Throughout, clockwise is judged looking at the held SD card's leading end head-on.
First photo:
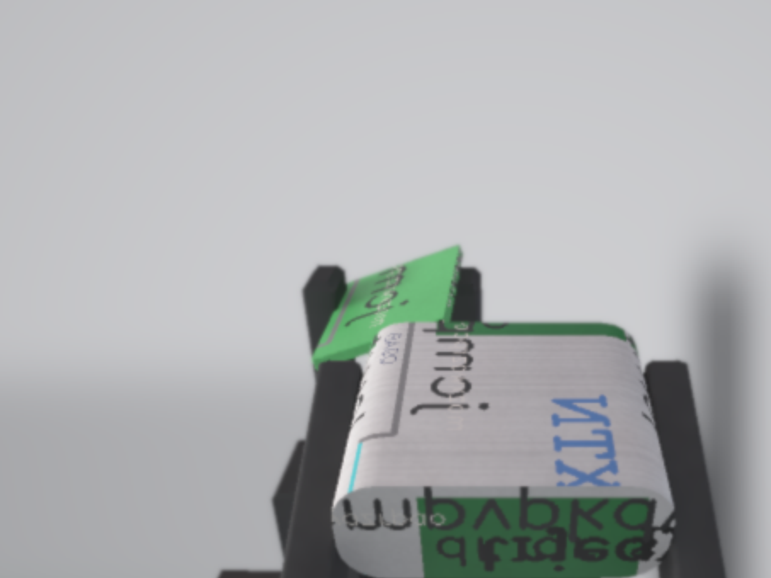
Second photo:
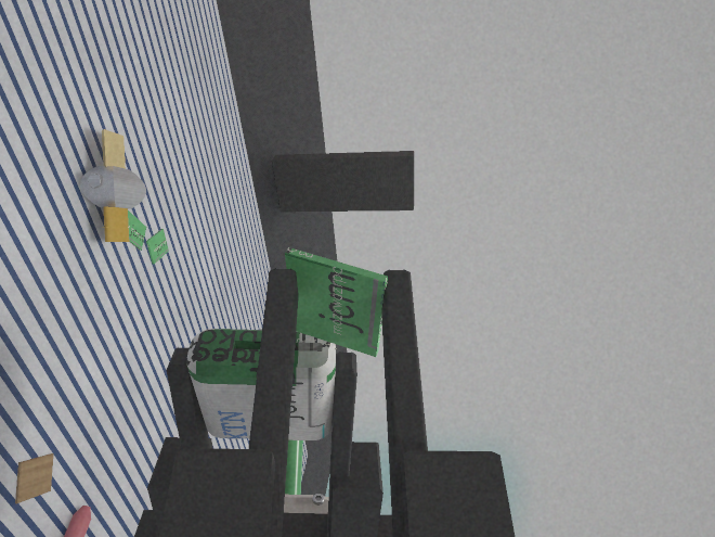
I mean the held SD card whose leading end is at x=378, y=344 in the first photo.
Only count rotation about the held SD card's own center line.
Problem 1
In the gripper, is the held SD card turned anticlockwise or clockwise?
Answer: anticlockwise
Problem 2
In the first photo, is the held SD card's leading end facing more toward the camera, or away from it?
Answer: toward
